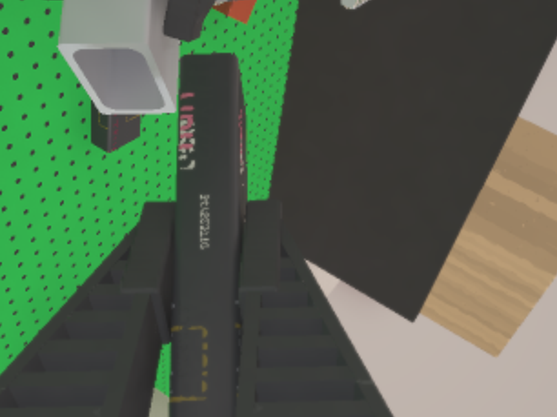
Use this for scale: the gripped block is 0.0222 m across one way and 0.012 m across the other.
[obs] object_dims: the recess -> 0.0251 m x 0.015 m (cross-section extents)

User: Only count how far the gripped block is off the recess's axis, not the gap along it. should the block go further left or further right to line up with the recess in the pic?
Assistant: further left
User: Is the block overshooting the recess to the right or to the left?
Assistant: right
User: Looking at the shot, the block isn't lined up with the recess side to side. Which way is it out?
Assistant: Right
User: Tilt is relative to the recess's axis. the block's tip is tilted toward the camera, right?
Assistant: no
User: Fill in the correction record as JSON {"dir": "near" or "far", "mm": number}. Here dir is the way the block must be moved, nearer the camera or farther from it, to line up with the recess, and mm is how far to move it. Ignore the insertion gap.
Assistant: {"dir": "far", "mm": 7.6}
